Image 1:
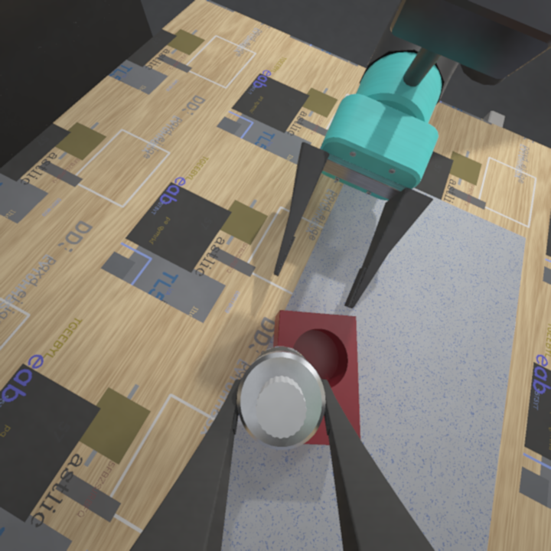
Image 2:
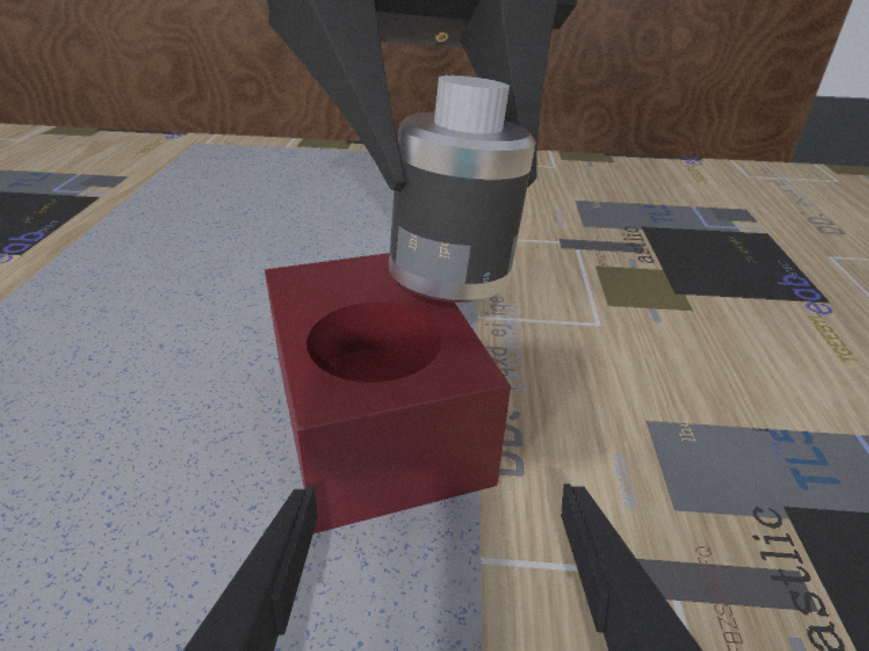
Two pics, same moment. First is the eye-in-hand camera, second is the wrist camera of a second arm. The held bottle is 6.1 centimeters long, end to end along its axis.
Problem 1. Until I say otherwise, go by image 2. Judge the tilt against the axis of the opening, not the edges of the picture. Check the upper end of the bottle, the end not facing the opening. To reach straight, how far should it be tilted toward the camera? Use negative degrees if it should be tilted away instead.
5°
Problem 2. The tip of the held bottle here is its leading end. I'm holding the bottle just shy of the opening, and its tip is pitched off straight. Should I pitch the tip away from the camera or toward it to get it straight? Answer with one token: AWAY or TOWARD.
AWAY
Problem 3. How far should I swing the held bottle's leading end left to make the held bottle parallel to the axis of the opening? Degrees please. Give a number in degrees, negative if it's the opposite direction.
-5
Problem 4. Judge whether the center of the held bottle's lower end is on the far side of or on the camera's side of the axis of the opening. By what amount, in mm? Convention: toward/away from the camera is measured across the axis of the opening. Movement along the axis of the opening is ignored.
Far side, 21.7 mm
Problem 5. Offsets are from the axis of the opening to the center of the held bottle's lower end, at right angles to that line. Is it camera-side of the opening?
No.
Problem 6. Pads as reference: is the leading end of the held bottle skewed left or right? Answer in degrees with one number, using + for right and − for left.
0
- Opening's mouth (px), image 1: (320, 358)
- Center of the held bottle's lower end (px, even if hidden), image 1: (280, 377)
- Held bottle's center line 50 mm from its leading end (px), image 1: (281, 400)
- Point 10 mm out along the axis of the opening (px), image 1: (324, 358)
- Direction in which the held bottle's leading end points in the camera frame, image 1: [0.02, 0.24, 0.97]
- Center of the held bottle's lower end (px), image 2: (448, 276)
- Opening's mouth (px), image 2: (374, 338)
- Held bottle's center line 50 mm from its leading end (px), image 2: (468, 122)
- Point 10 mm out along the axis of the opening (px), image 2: (373, 312)
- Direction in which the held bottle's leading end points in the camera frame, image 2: [-0.11, 0.86, 0.50]
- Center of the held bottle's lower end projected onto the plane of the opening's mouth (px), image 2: (447, 301)
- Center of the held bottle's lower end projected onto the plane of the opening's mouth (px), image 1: (279, 375)
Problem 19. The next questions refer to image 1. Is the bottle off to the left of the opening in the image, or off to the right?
It's off to the left.
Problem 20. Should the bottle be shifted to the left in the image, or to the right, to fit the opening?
It should be shifted to the right.
